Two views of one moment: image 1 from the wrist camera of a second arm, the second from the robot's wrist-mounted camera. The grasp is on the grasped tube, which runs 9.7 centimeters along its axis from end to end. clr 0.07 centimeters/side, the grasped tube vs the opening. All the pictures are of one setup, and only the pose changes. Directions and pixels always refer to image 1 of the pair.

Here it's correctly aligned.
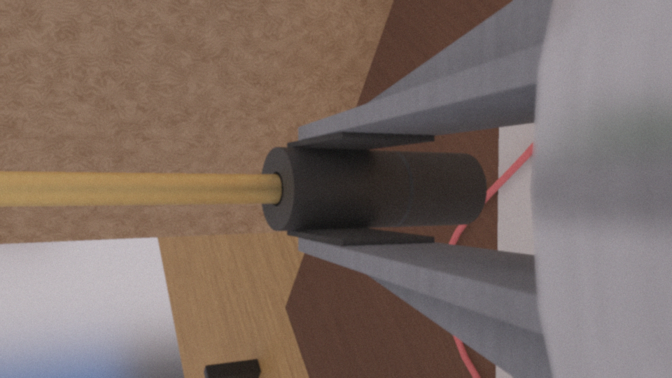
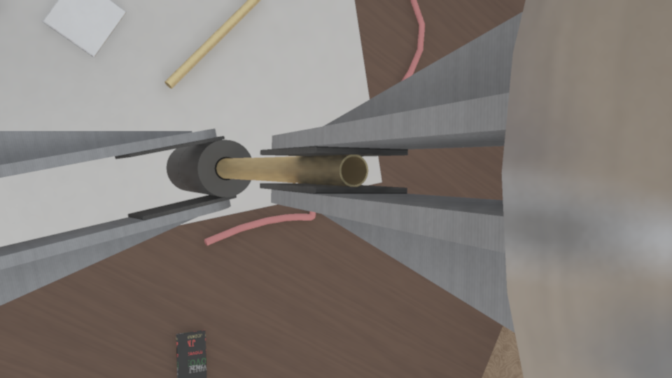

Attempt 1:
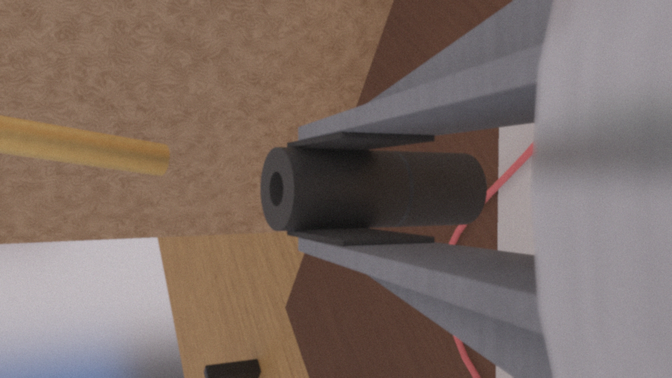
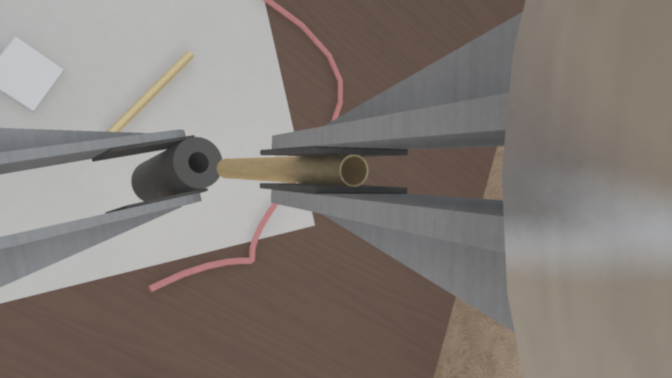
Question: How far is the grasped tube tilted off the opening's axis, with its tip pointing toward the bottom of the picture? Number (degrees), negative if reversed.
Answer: +7
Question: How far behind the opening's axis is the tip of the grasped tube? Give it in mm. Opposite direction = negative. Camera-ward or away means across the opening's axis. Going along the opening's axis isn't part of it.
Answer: -2

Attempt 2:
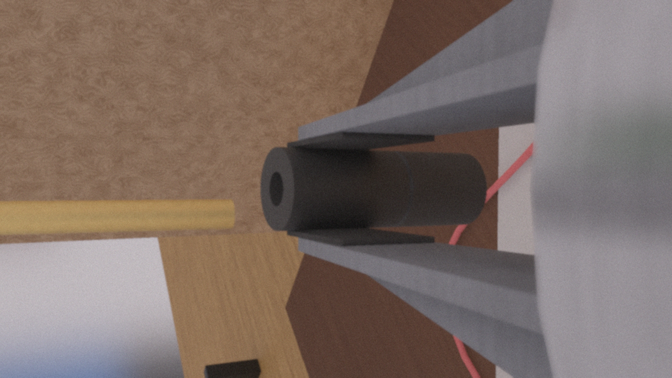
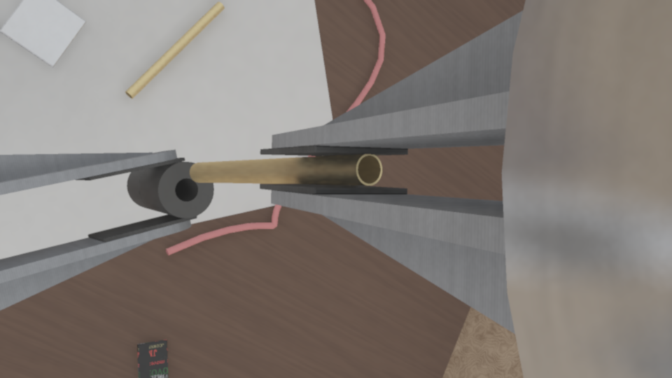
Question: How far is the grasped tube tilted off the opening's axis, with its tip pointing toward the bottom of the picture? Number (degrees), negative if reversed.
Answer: 0
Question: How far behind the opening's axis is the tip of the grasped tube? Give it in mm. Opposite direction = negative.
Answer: +3

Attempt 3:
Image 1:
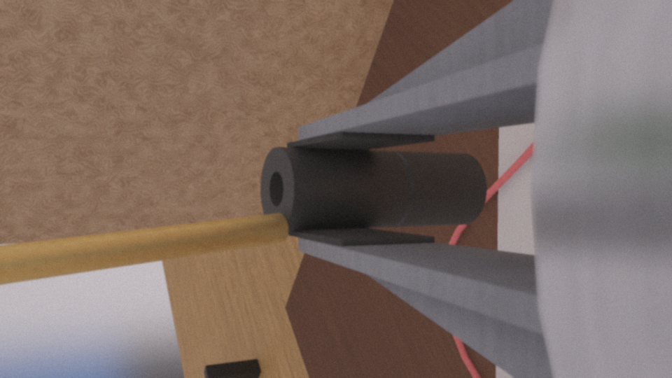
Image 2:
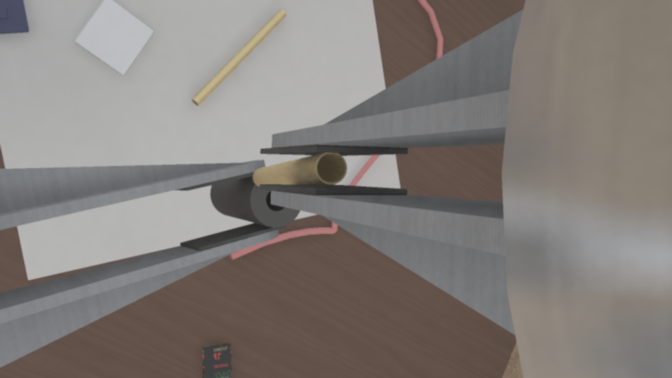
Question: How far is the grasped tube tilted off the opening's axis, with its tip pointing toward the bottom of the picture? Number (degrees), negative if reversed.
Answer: -5
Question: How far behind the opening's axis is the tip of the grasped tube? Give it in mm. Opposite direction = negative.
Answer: -4

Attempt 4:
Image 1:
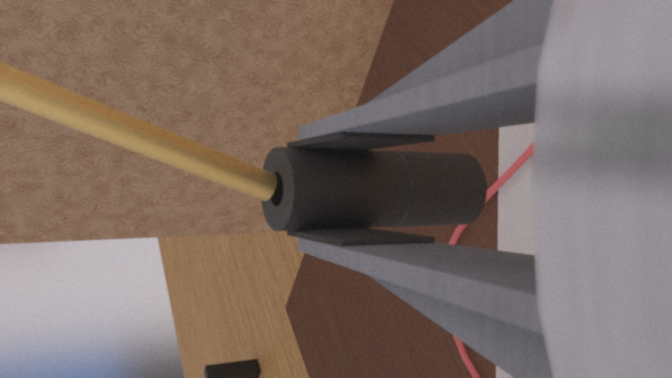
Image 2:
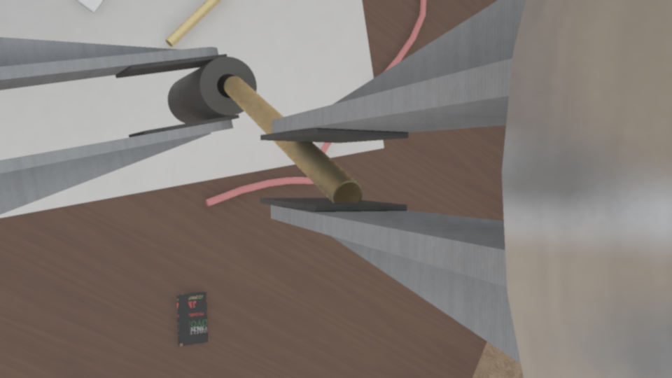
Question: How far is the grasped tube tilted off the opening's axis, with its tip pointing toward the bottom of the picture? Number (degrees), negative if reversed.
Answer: +19
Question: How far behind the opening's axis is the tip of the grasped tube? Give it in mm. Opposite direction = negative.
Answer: +1
